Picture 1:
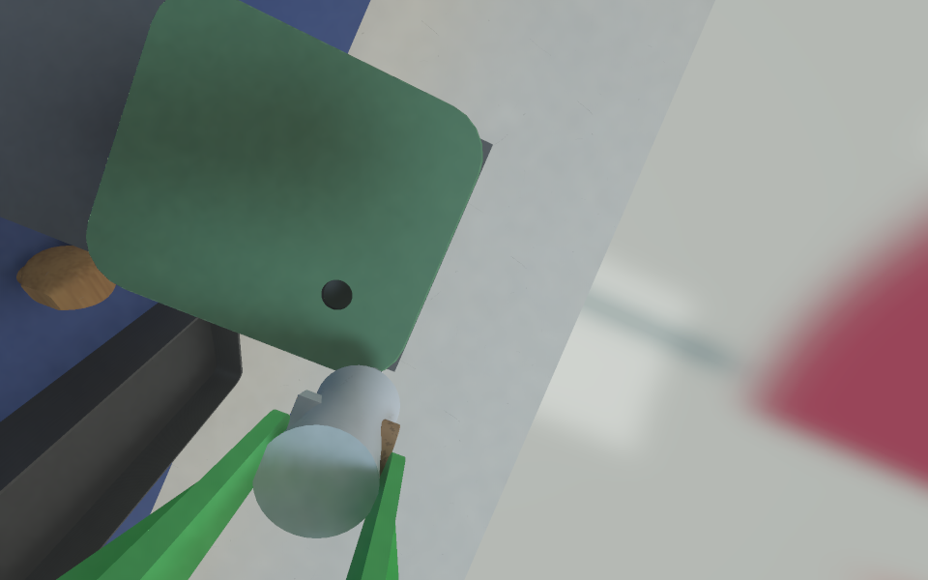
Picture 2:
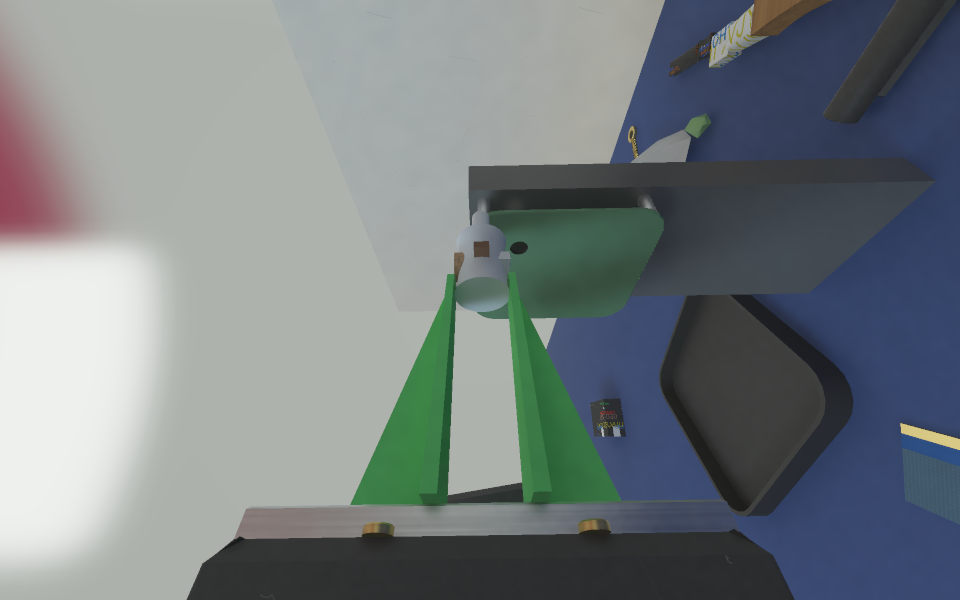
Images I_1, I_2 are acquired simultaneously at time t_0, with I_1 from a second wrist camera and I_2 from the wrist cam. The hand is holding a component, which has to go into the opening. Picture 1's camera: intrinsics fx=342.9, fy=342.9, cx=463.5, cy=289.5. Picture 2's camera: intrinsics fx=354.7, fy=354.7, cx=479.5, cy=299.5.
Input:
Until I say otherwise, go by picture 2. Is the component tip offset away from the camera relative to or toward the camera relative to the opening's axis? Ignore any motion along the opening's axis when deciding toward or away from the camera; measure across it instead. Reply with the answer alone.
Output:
toward
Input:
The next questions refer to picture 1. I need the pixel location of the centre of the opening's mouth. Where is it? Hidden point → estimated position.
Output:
[336, 294]
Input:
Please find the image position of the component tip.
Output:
[371, 379]
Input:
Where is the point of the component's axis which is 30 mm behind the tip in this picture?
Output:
[331, 454]
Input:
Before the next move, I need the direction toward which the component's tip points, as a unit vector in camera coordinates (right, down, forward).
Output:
[-0.06, -0.13, 0.99]
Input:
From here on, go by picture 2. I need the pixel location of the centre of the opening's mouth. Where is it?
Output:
[519, 248]
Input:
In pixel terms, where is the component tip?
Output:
[480, 217]
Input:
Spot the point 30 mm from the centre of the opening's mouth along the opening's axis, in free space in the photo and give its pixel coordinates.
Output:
[525, 308]
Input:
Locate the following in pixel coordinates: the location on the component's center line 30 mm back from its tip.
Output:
[482, 279]
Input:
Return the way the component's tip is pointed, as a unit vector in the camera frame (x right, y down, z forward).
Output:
[-0.01, -0.79, 0.62]
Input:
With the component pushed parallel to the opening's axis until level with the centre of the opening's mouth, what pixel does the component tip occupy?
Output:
[480, 217]
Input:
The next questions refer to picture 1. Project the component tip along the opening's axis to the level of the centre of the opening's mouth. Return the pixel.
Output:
[372, 378]
